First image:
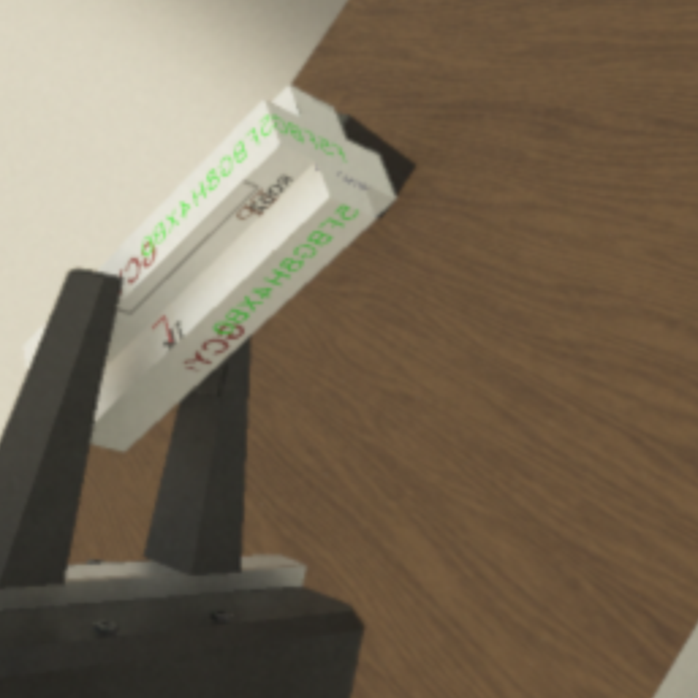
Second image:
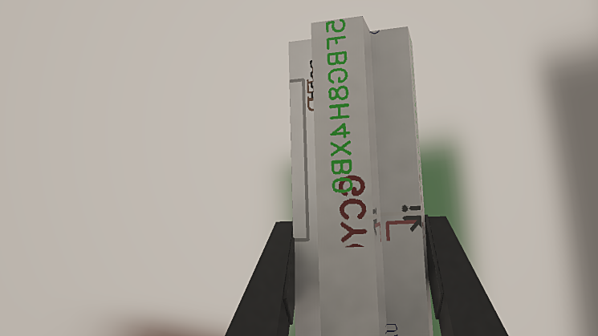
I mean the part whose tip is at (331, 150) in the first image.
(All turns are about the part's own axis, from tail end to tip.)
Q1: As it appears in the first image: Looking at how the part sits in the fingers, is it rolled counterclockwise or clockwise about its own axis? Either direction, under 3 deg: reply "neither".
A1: clockwise

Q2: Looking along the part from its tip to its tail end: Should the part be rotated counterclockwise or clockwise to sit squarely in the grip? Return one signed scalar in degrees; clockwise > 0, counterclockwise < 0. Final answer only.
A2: -12
